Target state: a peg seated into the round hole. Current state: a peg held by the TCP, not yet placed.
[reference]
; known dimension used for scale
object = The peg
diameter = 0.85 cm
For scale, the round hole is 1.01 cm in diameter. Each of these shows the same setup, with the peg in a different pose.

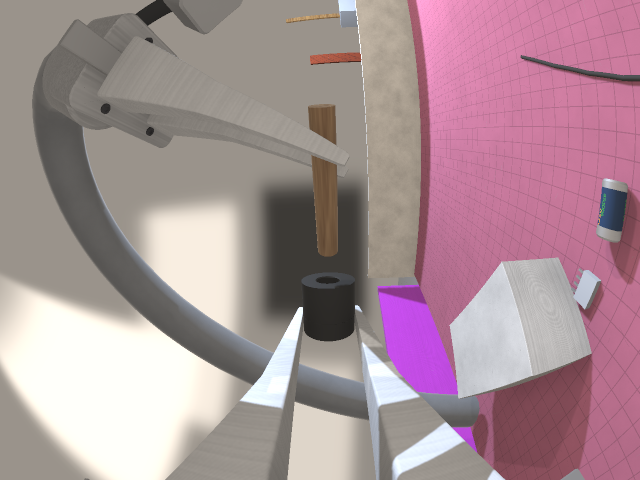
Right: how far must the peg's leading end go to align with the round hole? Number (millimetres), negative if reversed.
-0.3

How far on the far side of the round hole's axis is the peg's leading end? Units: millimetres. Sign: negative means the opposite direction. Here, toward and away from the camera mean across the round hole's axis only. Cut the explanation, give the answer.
0.3
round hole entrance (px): (328, 279)

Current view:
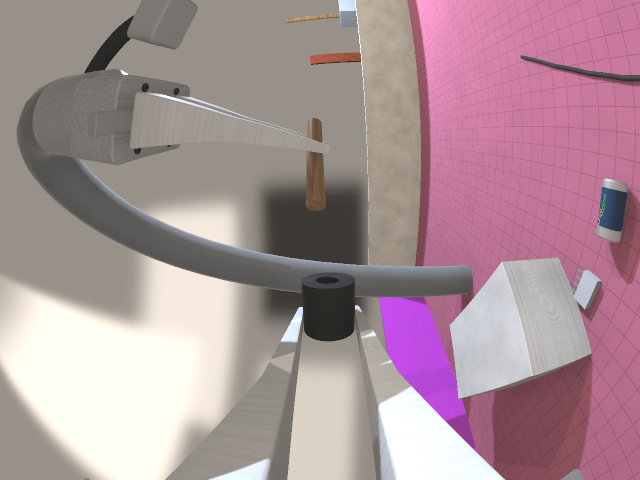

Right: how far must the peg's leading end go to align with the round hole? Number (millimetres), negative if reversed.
4.3

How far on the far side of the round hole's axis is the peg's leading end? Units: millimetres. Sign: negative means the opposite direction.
6.9
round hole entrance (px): (328, 279)

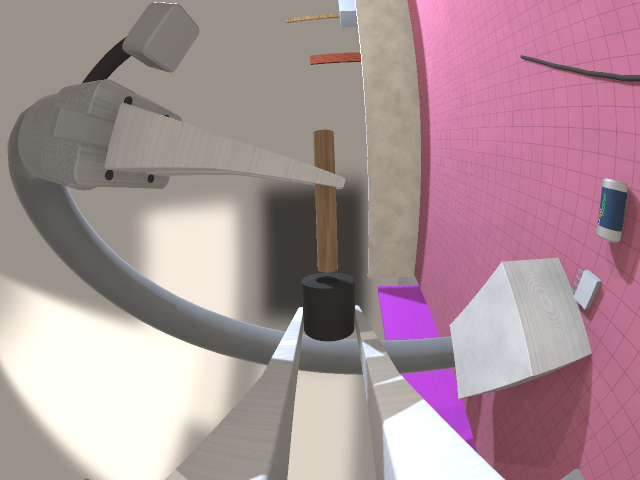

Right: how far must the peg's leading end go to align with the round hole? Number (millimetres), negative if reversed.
0.0

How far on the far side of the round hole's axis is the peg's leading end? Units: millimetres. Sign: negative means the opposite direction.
0.0
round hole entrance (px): (328, 279)

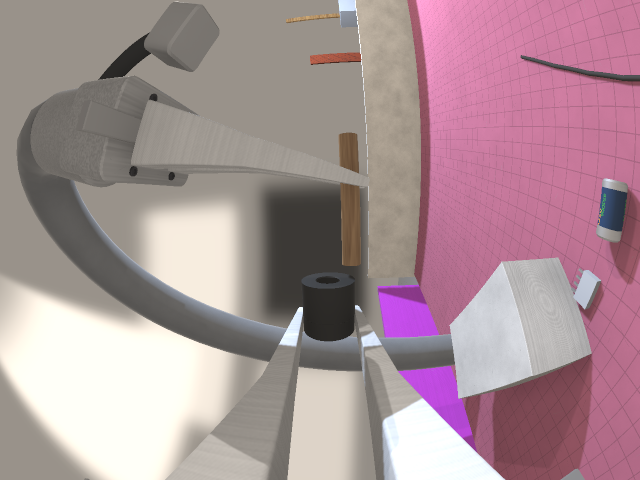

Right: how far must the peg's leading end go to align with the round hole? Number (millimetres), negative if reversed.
-10.4

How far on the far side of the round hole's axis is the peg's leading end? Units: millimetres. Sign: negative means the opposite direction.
7.4
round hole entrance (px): (328, 279)

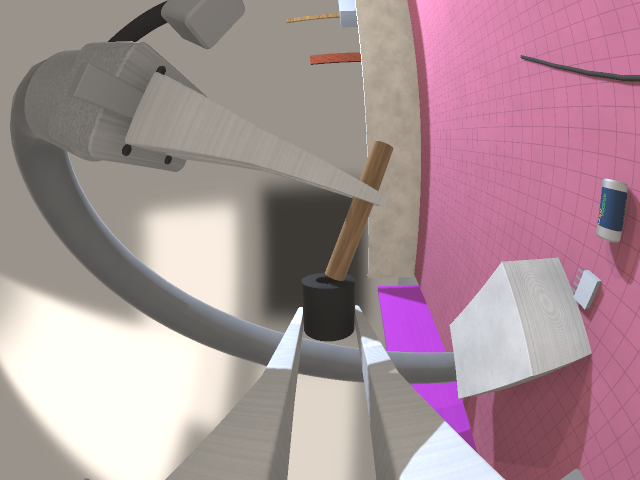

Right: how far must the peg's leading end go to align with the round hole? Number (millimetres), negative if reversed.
-2.7

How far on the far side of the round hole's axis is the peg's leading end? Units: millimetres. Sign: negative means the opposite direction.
-2.4
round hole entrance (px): (328, 279)

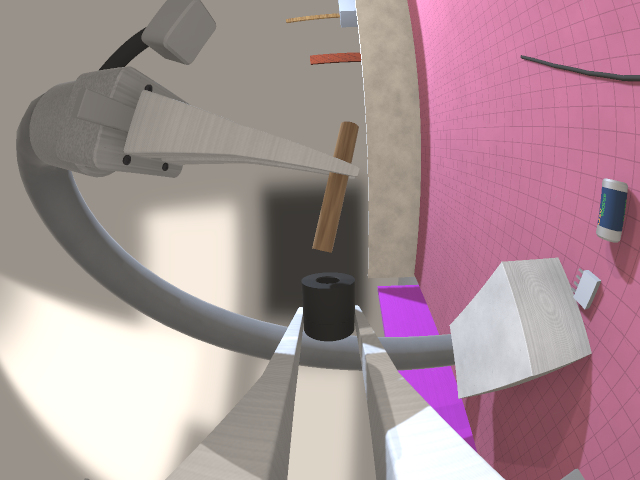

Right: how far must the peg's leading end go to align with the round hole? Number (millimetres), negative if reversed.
2.2

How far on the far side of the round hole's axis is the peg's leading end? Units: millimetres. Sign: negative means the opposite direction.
0.3
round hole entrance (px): (328, 279)

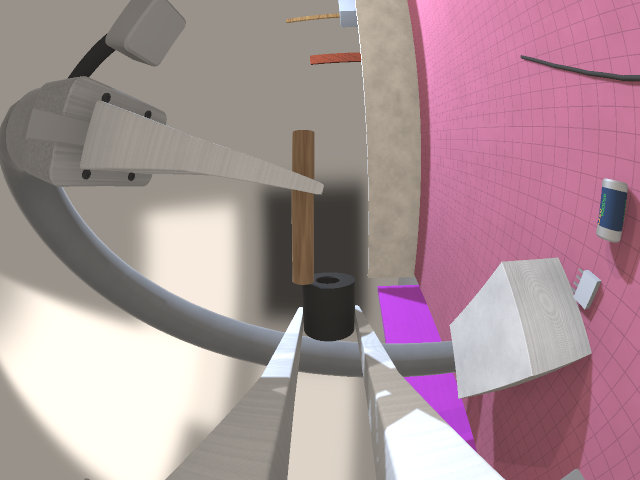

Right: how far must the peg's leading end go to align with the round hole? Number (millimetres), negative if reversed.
10.3

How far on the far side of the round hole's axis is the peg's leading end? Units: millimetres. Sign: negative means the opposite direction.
-7.8
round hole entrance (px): (328, 279)

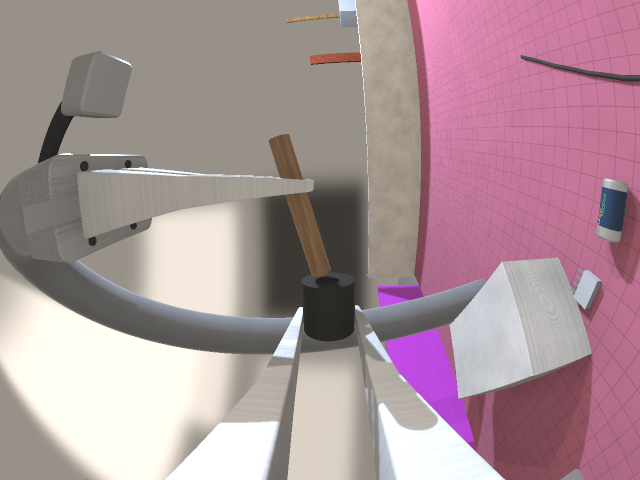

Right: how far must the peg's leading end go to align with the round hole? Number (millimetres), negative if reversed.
2.8

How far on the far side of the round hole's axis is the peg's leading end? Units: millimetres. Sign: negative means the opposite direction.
-0.5
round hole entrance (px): (328, 279)
